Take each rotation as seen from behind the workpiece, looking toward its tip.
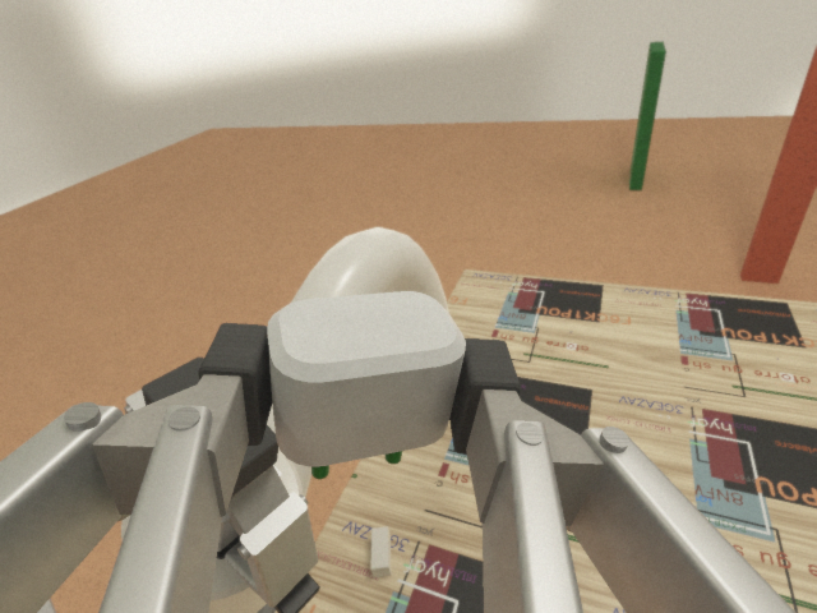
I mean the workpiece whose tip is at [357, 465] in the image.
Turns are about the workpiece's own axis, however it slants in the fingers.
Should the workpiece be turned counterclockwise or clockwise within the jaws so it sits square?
clockwise
